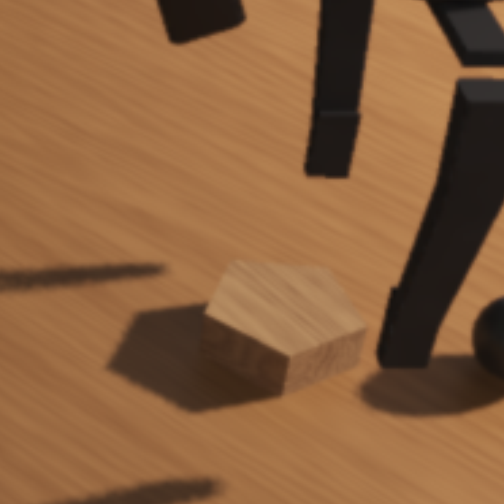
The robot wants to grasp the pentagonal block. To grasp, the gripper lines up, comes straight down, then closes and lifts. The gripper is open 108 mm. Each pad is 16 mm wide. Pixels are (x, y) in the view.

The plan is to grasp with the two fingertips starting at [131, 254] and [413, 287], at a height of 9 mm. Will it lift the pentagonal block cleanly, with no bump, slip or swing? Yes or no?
No
